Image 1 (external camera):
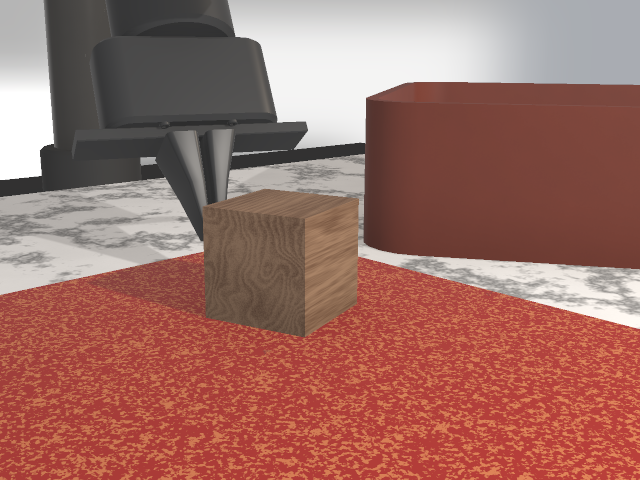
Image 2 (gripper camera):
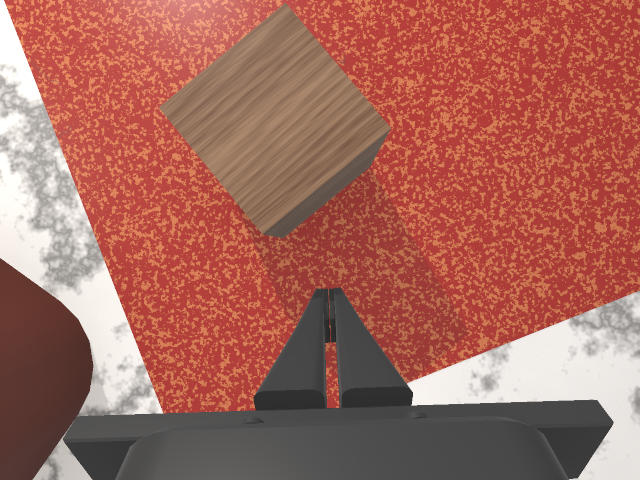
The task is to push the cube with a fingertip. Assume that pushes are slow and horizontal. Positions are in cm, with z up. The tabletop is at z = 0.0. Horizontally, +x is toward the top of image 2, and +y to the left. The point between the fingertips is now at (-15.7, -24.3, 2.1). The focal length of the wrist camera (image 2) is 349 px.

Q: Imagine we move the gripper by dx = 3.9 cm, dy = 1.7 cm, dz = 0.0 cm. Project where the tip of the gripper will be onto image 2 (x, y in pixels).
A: (281, 191)

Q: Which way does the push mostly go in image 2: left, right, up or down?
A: up

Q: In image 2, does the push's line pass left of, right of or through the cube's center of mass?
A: Left of it

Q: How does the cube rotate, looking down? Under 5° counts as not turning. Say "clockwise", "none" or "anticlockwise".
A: clockwise
